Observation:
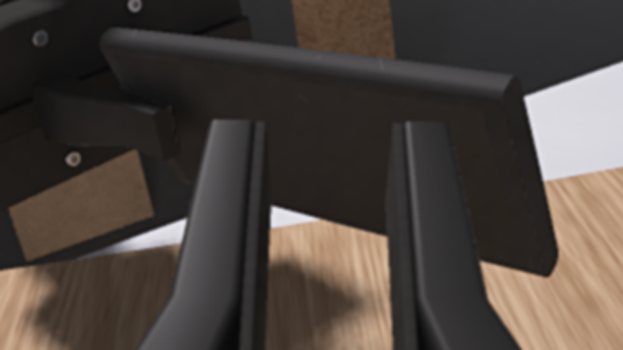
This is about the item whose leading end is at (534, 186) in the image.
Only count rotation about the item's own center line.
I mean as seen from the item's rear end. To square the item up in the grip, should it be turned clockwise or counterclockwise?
Counterclockwise

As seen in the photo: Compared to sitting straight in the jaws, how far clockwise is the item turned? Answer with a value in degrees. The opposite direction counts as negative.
-18.5
